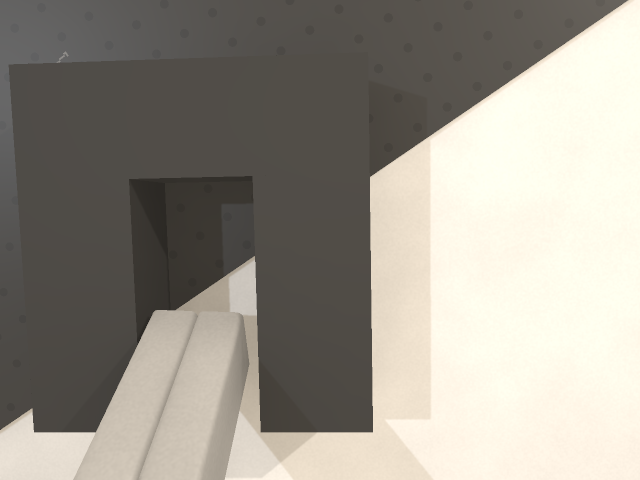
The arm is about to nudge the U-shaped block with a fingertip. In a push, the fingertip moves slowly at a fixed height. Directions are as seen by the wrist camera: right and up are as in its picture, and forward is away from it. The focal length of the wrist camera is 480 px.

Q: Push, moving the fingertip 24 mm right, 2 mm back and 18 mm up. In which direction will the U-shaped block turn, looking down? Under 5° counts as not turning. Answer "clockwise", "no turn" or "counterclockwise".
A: counterclockwise

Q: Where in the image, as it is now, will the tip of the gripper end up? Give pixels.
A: (296, 269)

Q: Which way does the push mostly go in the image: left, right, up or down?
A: right

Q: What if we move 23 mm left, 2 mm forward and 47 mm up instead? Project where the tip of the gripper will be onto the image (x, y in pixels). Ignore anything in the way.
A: (120, 160)
